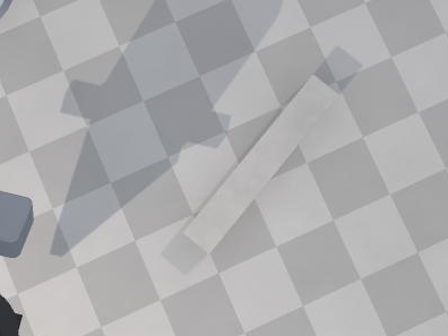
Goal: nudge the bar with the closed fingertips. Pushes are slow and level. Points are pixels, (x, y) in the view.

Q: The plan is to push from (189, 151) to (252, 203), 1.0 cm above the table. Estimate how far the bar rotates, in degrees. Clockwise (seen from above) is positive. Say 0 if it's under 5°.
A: -24
